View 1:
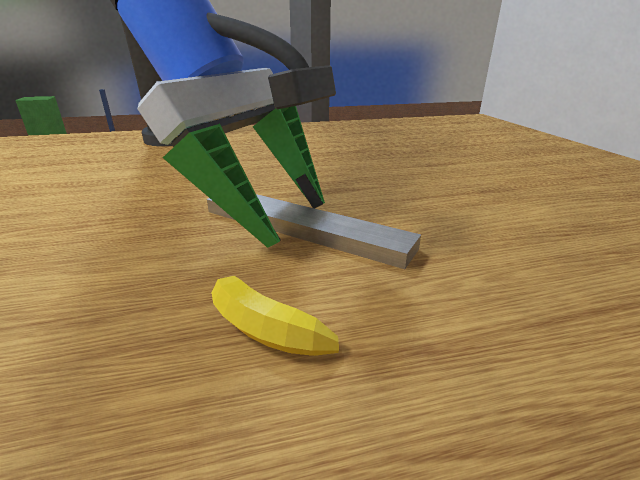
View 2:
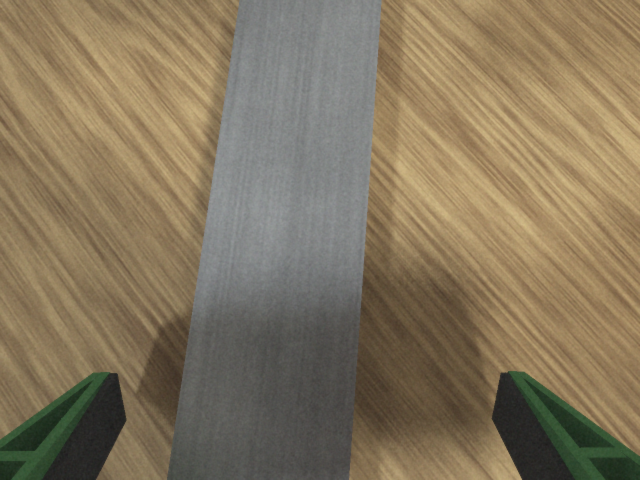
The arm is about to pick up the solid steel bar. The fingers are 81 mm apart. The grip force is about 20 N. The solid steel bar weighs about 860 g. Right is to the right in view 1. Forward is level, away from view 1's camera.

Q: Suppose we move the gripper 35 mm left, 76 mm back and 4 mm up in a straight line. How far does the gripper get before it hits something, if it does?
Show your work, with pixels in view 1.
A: Path of the gripper's tip: (299, 223) to (245, 263)
Height above the table: 10 mm to 14 mm
After 13 mm, a finger hits the solid steel bar at (303, 206).
Answer: About 13 mm
